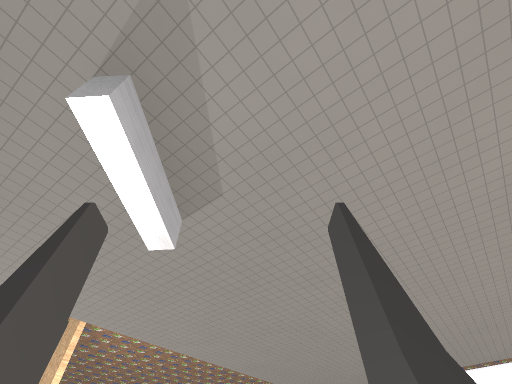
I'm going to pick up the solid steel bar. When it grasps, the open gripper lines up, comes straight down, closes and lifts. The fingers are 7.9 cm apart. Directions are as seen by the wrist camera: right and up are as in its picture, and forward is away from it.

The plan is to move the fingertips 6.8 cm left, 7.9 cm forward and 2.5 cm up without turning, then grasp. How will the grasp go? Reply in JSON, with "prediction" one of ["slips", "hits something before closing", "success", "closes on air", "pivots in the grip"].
{"prediction": "success"}
